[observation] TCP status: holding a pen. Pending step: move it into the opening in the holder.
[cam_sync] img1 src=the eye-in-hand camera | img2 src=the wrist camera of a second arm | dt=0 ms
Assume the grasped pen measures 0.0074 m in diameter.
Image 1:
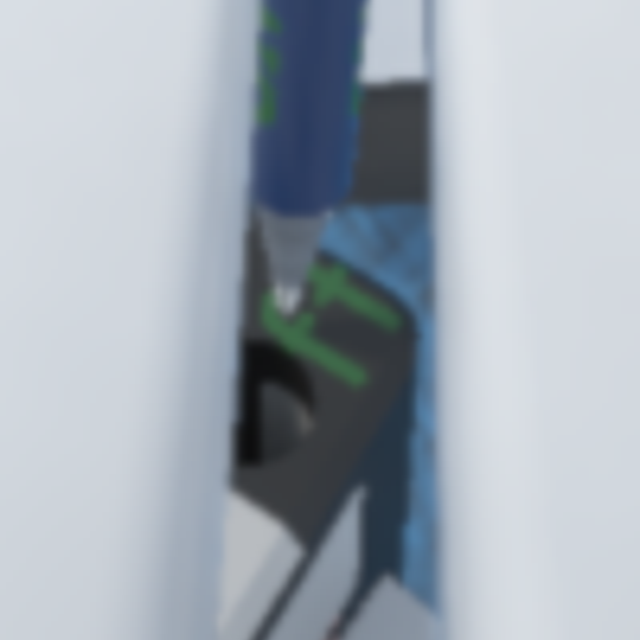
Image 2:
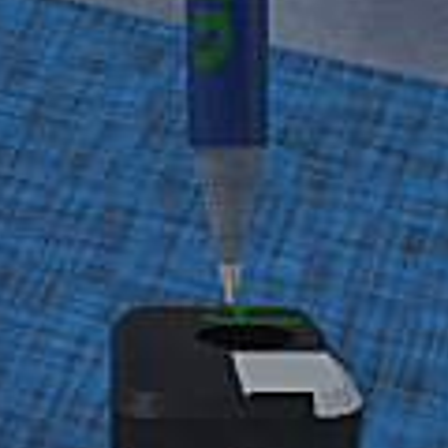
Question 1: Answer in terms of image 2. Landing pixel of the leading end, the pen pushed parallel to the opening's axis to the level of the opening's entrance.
[230, 320]

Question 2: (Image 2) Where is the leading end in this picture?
[230, 301]

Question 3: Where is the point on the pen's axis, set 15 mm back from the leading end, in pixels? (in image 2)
[228, 135]

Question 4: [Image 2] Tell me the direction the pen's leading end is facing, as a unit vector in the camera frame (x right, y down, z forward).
[0.02, 0.98, 0.21]

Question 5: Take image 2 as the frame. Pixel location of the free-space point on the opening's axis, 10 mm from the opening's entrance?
[248, 224]

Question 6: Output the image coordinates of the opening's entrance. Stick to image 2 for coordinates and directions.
[246, 336]

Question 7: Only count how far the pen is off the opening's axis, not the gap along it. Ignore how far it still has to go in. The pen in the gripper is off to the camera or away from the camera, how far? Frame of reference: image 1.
Away from the camera, 5.3 mm.

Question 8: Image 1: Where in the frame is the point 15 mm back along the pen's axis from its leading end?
[298, 161]

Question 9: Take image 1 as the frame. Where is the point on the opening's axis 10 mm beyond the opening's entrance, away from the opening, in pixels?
[250, 319]

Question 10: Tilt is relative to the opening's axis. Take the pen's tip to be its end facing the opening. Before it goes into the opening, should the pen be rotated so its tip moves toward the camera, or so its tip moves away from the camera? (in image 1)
It should be rotated so its tip moves away from the camera.

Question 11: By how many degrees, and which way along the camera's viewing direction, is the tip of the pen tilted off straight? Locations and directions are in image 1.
7° toward the camera

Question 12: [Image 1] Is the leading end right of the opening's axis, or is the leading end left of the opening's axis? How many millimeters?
2.4 mm right

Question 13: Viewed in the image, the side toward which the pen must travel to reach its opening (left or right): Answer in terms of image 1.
Left

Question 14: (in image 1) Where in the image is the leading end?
[285, 310]

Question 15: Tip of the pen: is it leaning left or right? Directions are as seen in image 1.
Left.

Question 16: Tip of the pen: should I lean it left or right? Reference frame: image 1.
Right.

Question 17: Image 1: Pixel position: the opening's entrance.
[251, 400]

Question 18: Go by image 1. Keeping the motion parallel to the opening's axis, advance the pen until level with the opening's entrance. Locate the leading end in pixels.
[285, 325]

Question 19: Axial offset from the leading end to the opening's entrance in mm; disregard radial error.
1.8 mm
